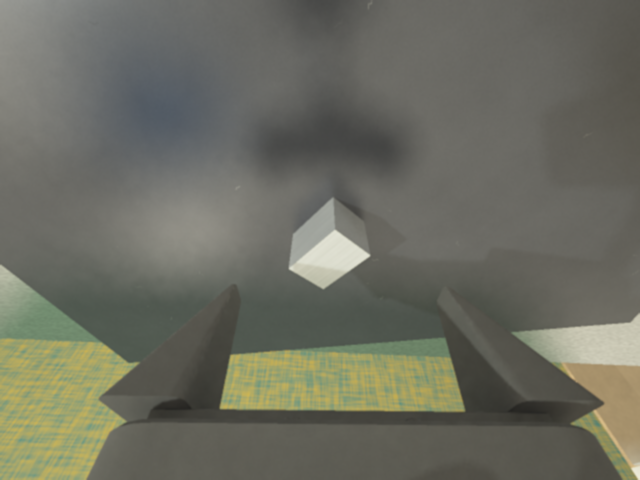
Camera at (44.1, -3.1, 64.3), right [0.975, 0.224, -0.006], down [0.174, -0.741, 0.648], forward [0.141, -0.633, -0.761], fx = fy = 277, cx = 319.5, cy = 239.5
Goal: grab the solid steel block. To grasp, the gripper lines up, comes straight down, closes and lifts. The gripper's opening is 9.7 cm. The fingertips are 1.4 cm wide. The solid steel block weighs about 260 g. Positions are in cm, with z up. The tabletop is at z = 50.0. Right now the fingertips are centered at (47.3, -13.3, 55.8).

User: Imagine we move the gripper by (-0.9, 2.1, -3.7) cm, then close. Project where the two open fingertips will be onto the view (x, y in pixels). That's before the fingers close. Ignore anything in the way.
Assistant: (239, 209) and (421, 211)

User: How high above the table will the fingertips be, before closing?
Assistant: 2.1 cm

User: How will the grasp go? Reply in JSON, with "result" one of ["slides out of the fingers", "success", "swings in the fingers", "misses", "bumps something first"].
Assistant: {"result": "slides out of the fingers"}

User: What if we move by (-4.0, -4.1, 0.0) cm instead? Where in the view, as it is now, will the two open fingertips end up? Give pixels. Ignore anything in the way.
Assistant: (163, 327) and (338, 329)

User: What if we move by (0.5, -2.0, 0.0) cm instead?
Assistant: (247, 316) and (430, 318)

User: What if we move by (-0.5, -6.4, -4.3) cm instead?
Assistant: (241, 299) and (372, 301)

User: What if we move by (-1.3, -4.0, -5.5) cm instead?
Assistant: (236, 264) and (371, 265)

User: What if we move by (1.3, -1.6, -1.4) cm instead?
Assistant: (267, 294) and (438, 296)
